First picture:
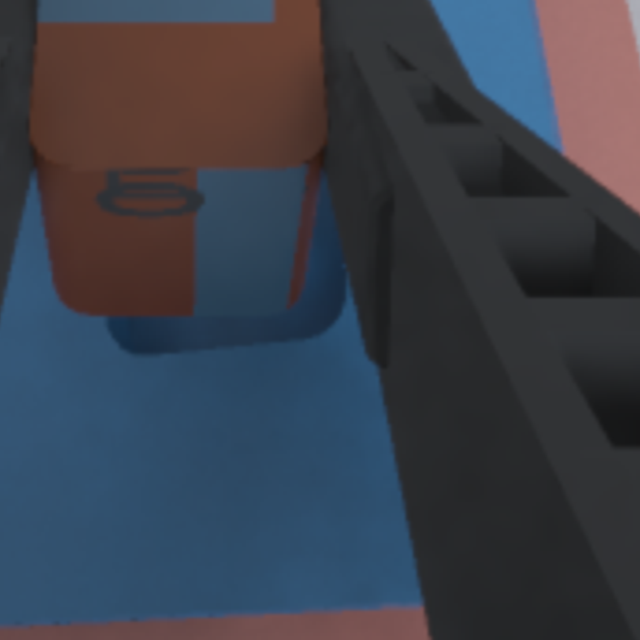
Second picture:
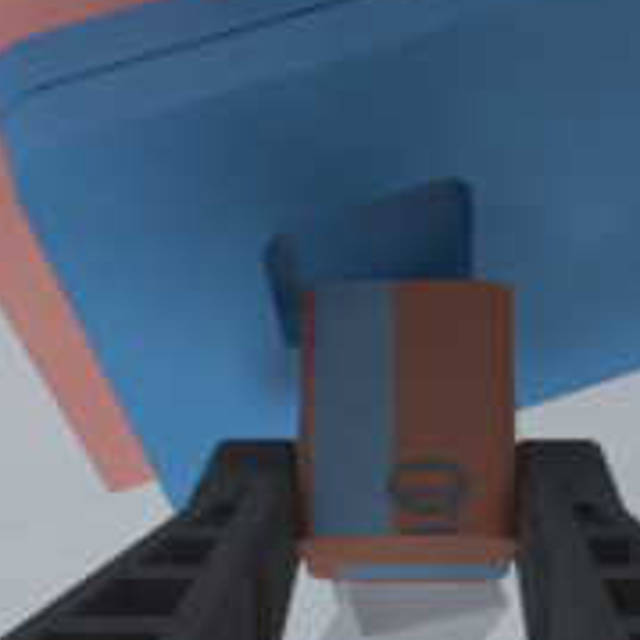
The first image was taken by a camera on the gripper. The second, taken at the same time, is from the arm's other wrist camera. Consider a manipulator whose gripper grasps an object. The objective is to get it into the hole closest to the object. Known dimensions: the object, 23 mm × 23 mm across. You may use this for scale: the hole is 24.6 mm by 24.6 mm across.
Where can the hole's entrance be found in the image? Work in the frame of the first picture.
(219,216)
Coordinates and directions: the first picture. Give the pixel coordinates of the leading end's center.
(178,196)
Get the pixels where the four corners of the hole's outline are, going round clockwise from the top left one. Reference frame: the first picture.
(104,115), (327,80), (351,334), (104,360)
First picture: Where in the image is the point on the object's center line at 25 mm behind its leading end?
(178,53)
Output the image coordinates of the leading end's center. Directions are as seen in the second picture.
(408,322)
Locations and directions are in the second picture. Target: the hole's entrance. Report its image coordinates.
(374,269)
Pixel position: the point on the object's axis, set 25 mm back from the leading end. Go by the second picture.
(407,537)
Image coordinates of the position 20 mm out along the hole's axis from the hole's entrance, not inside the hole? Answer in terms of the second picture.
(432,411)
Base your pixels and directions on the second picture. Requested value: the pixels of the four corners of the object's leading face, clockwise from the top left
(297,279), (516,279), (503,359), (315,359)
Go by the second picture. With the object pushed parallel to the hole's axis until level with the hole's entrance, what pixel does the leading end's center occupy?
(385,266)
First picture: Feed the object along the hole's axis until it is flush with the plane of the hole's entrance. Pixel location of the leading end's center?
(206,218)
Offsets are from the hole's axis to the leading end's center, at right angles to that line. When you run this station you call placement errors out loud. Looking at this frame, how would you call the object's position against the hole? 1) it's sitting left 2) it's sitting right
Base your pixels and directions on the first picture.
1
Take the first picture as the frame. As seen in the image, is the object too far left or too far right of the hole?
Too far left
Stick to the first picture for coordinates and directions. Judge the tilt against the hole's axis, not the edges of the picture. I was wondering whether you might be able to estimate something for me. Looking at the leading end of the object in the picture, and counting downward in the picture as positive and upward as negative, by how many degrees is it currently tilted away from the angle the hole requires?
+10.7°
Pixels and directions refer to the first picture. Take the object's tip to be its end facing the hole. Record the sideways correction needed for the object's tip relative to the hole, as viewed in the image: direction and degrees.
Right, 19.4°
